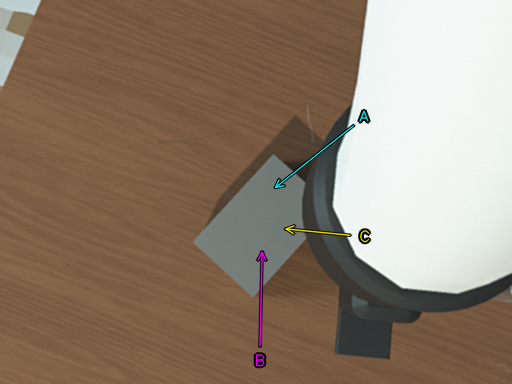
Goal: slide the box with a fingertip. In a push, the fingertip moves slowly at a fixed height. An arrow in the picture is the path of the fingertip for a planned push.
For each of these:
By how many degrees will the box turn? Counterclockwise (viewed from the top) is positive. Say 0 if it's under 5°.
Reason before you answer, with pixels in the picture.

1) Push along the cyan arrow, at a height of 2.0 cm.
Center of mass: [262, 227]
Path: [353, 125] to [275, 187]
Looking along the push, its line passes 1.2 cm right of the center of mass.
Pushing on the right turns it counterclockwise.
Answer: 11
